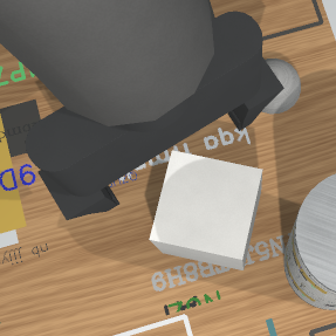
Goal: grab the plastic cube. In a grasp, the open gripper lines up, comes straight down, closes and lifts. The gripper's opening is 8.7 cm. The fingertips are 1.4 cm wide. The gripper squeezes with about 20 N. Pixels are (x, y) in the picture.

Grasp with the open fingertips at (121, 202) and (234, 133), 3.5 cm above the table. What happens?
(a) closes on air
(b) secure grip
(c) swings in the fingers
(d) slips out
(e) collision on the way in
d
